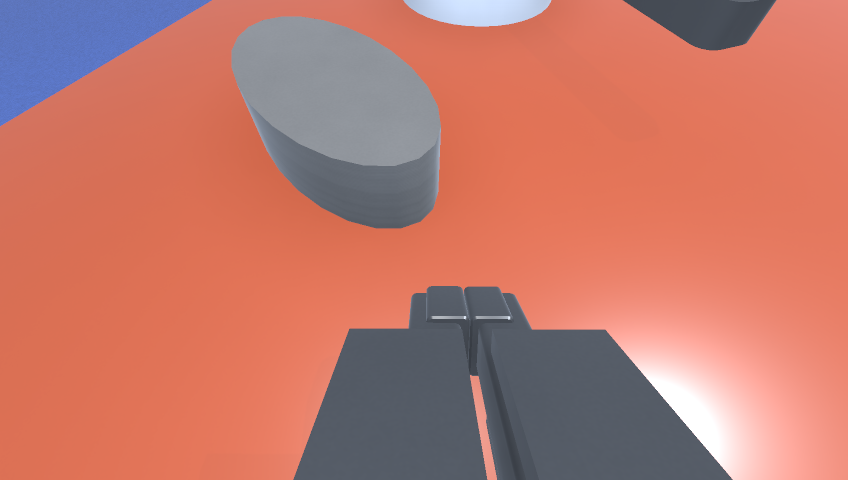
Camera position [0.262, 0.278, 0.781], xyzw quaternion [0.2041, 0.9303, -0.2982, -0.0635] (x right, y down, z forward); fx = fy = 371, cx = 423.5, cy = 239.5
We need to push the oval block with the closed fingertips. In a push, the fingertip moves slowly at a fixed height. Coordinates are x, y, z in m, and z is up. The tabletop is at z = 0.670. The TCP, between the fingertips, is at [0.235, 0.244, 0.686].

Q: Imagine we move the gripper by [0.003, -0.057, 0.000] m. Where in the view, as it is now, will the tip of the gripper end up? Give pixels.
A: [378, 180]

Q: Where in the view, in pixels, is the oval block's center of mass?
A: [334, 111]

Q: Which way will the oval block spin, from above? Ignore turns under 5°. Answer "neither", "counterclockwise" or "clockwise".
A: neither
